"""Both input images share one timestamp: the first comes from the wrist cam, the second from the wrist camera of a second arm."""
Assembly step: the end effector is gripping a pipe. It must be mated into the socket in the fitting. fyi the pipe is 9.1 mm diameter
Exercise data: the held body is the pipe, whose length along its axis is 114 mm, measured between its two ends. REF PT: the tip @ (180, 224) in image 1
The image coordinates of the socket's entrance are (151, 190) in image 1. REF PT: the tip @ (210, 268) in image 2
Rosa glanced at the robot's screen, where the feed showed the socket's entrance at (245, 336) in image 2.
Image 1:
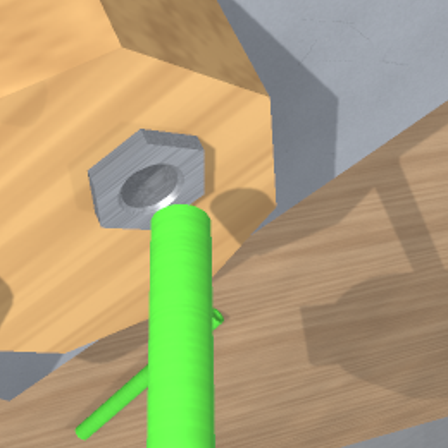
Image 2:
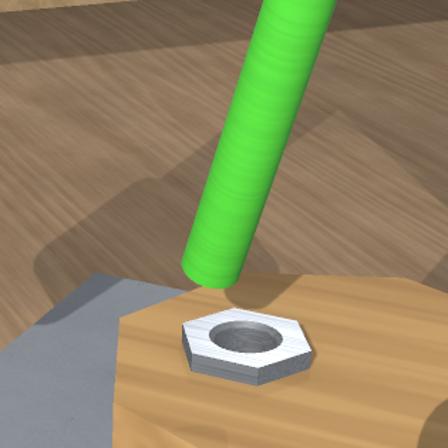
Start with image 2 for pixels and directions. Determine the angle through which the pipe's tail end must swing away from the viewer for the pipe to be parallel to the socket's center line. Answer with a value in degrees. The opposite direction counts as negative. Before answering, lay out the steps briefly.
If it were straight, the pipe would be seen about 67° from end-on
It's seen about 50° from end-on
Its tail end leans 67 - 50 = 17° toward the viewer, so its tip points away from the viewer
Answer: 17
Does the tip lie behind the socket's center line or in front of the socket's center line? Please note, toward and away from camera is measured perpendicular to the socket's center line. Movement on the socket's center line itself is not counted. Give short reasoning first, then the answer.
Image 2: tip at (210, 268), socket at (245, 336)
Image 1: tip at (180, 224), socket at (151, 190)
Let g be the gap along the axis, d the offset away from image 2's camera, and s the offset to the right in image 2
s ≈ -5.9 mm
In image 2 it looks 10.0 mm out along the axis: 0.9 g + 0.44 d + 0.01 s = 10.0
In image 1 it looks 1.9 mm across the axis (right is positive): 0.59 d - 0.81 s = 1.9
Solving: g = 13.6 mm, d = -4.9 mm
Answer: In front
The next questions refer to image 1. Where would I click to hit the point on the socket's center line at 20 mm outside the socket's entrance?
(195, 287)
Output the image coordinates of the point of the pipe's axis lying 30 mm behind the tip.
(180, 403)
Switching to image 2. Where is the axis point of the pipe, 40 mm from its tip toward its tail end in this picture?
(283, 48)
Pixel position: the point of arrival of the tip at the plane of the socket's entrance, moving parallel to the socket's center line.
(206, 347)
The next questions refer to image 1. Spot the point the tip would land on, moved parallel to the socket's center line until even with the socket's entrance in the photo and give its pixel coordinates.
(149, 157)
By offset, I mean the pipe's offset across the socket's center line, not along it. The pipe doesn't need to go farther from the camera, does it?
Yes, it does.
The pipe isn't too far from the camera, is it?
No, it isn't.
